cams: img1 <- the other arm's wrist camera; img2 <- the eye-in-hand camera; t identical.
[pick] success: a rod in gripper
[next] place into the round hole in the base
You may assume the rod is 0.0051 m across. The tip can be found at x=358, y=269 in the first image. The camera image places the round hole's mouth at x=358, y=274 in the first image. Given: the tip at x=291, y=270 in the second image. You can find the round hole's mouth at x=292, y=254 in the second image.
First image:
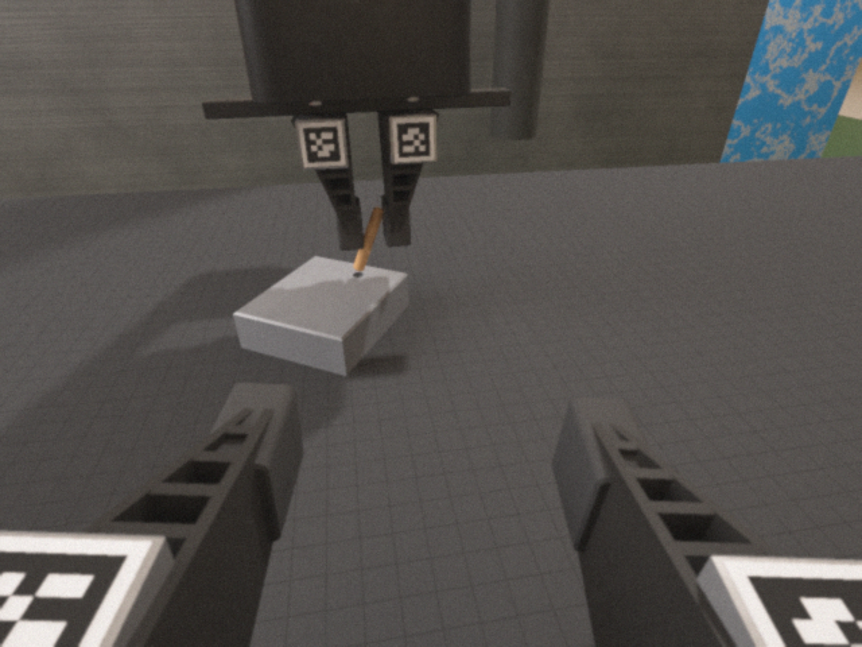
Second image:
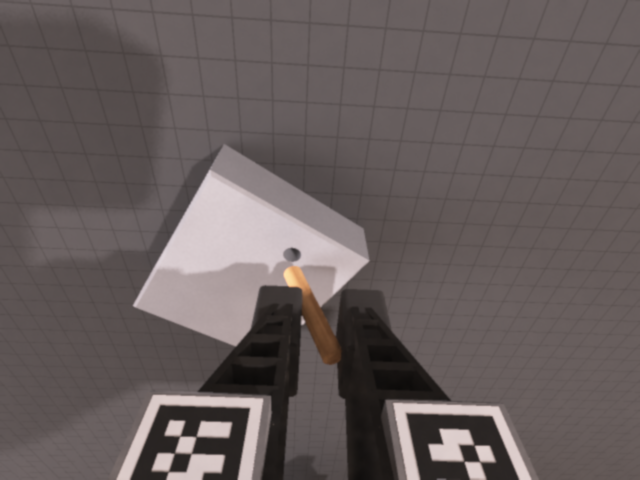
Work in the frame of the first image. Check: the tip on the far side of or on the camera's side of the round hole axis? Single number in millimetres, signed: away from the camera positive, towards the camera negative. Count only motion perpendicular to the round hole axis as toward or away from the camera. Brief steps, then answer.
The first image: tip at x=358, y=269, round hole at x=358, y=274
The second image: tip at x=291, y=270, round hole at x=292, y=254
Let g be the gap along the axis, d the offset away from the first image's camera, and s the offset to the right in the first image
s ≈ 0.1 mm
In the first image it looks 2.4 mm out along the axis: 0.89 g + 0.45 d = 2.4
In the second image it looks 4.6 mm out along the axis: 0.64 g - 0.77 d - 0.04 s = 4.6
Solving: g = 4.0 mm, d = -2.6 mm
Answer: -2.6
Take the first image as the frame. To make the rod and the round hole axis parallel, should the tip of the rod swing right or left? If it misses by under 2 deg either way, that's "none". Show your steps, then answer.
Tip at x=358, y=269
30 mm back along its center line: x=379, y=209
If it were straight, that would be at x=352, y=205
The difference has a component of 26.1 px right
At about 2.35 px/mm, that's 26.1 / 2.35 = 11.1 mm
Its back end leans asin(11.1 / 30) = 22° that way, so its tip points left
Answer: Right
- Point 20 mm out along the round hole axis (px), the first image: x=354, y=234
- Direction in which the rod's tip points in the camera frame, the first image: [-0.37, 0.80, 0.47]
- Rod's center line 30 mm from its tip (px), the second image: x=333, y=357
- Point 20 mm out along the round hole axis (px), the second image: x=287, y=306
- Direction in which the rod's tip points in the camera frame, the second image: [-0.38, -0.60, 0.71]
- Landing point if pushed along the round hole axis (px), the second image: x=292, y=261
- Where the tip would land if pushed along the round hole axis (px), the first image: x=358, y=277
